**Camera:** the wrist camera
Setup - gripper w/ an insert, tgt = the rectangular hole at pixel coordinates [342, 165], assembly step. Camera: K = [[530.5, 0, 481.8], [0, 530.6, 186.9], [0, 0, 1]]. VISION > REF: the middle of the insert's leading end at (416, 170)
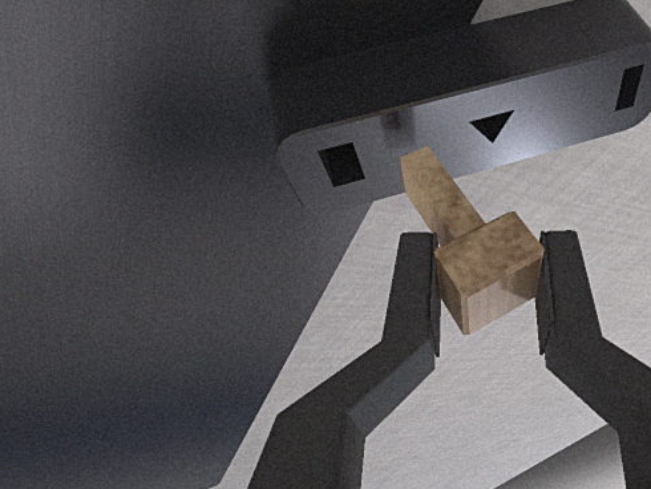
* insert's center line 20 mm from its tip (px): (455, 226)
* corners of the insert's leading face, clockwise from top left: (399, 157), (428, 145), (432, 182), (406, 193)
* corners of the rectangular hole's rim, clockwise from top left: (317, 151), (352, 141), (365, 178), (333, 187)
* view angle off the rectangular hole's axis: 48 deg
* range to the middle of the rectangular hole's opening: 14.2 cm
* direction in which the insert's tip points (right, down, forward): [-0.52, -0.67, 0.53]
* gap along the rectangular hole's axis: 9 mm
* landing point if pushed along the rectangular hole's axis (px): (408, 145)
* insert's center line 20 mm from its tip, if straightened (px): (437, 234)

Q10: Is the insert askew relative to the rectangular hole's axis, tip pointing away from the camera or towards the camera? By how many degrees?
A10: 1 deg away

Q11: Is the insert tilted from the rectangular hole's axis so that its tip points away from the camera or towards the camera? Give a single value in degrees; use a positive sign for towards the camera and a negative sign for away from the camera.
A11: -1

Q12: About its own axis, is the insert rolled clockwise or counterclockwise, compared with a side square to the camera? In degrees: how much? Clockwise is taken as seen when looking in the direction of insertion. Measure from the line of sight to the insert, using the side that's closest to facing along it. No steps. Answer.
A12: 17 deg clockwise

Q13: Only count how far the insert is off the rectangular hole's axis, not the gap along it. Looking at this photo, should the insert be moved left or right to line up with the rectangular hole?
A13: It should be moved left.

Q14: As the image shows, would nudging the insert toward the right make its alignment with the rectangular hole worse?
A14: Yes

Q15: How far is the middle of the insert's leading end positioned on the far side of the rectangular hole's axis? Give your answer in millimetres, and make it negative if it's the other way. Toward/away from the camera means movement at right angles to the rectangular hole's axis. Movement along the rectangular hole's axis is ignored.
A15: -1

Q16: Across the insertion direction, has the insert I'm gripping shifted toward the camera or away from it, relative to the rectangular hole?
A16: It has shifted toward the camera.

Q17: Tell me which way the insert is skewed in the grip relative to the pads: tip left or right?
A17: left

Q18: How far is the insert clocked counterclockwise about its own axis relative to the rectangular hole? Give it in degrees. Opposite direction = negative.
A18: -3

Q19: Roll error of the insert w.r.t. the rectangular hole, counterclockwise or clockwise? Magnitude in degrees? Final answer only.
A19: 3 deg clockwise

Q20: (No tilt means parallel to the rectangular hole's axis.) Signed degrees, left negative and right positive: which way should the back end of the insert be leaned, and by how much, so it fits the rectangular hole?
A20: -13°

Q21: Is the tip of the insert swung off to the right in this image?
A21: No.
